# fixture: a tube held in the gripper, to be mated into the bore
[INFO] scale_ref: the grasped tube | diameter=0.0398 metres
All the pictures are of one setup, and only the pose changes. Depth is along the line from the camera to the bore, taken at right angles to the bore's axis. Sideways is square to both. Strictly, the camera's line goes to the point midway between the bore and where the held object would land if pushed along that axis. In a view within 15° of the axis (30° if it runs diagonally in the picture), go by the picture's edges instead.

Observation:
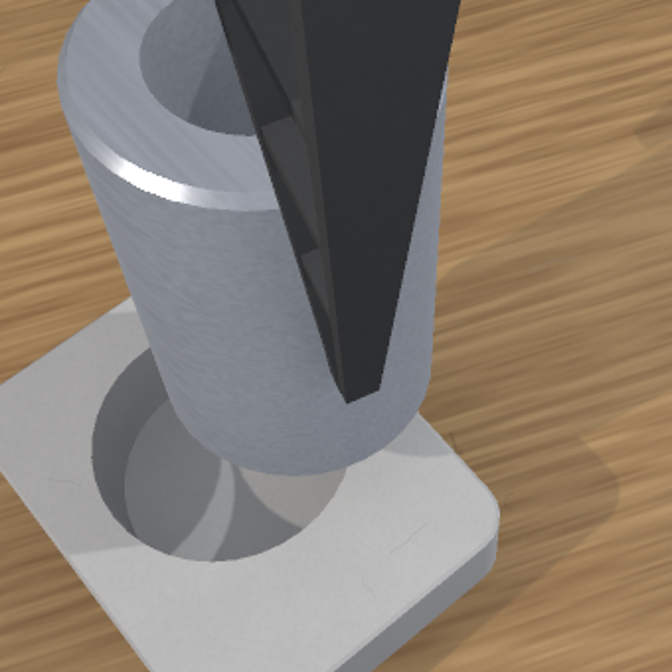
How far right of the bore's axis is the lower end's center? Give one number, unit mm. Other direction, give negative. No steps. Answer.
15.5
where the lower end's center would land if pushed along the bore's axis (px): (311, 396)

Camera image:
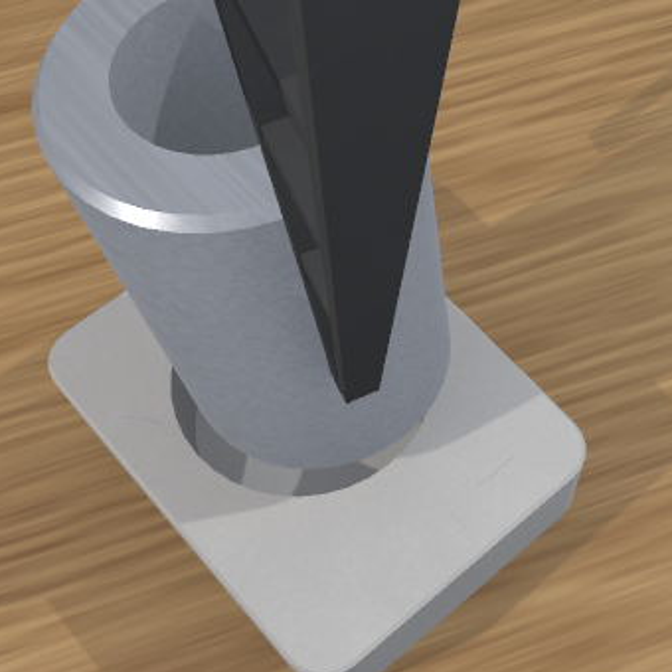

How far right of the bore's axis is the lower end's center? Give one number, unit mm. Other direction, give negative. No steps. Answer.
3.4
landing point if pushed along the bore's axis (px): (325, 373)

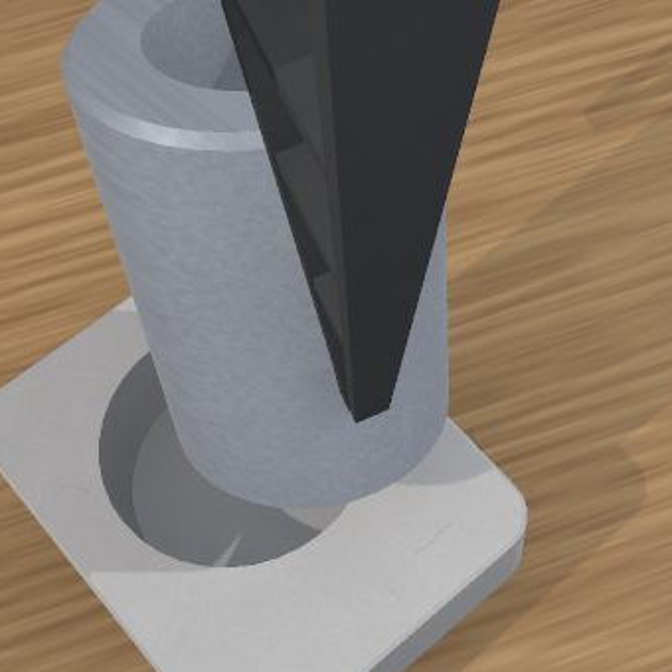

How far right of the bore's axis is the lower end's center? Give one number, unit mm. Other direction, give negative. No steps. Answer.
12.6
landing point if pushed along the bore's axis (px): (320, 423)
